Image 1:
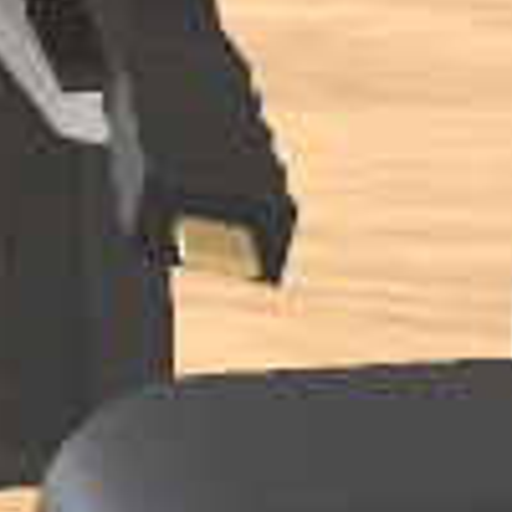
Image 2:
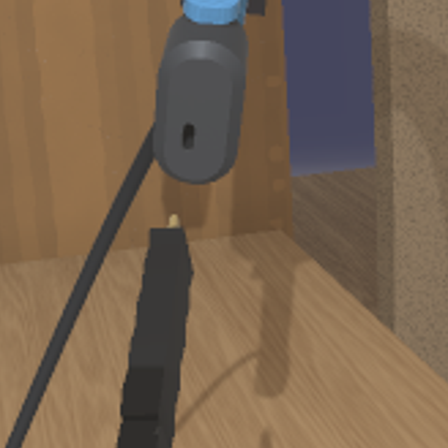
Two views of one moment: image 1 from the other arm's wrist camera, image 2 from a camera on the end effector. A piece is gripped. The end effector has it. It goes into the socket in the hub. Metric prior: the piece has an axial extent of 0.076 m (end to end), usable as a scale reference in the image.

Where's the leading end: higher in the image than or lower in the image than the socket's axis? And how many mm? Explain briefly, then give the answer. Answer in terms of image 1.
Leading end at (220, 264), socket at (399, 469)
Gap along the axis ≈ 27.7 mm
Pushed straight in, it lands at (362, 483)
Its miss has a component of 12.0 px toward the bottom of the picture
Scale that way ≈ 21.44 px/mm
Offset = 12.0 / 21.44 = 0.6 mm
=> Lower, 0.6 mm

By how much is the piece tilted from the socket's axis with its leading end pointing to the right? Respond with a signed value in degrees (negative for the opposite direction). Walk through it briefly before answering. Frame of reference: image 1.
Leading end at (220, 264)
50 mm back along its center line: (156, 11)
If it were straight, that would be at (54, 9)
The difference has a component of 100.3 px to the right
At about 14.76 px/mm, that's 100.3 / 14.76 = 6.8 mm
Its tail end leans asin(6.8 / 50) = 8° that way, so its leading end points to the left
=> -8

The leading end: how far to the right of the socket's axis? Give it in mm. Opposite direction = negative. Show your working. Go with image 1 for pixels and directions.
Leading end at (220, 264), socket at (399, 469)
Gap along the axis ≈ 27.7 mm
Pushed straight in, it lands at (362, 483)
Its miss has a component of 36.4 px to the left
Scale that way ≈ 22.6 px/mm
Offset = 36.4 / 22.6 = 1.6 mm
=> -1.6

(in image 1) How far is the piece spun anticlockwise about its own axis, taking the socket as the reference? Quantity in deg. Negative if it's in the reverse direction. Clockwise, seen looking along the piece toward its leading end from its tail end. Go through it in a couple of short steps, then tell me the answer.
Across its leading end, its midline runs from (182, 256) to (259, 272)
Matched to the socket, that would run from (181, 265) to (260, 264)
So it's rolled about 12° anticlockwise
=> 12

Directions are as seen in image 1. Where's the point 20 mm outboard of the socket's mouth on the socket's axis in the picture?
(287, 305)

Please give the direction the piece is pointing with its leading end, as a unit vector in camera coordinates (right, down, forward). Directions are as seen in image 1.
[0.00, 0.27, -0.96]

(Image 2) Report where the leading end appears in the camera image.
(175, 225)

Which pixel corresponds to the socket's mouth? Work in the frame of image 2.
(188, 137)

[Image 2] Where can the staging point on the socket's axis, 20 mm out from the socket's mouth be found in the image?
(176, 204)

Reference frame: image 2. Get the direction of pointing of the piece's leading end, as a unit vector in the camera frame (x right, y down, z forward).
[0.07, -0.61, 0.79]

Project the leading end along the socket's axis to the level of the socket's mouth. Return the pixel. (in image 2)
(192, 128)

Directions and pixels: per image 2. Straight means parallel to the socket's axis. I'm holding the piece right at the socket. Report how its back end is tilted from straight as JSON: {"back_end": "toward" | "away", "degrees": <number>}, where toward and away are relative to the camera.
{"back_end": "away", "degrees": 8}

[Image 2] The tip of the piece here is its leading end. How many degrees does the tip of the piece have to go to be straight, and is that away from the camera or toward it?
8°, away from the camera

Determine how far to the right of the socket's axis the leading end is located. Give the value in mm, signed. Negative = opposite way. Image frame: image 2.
0.4
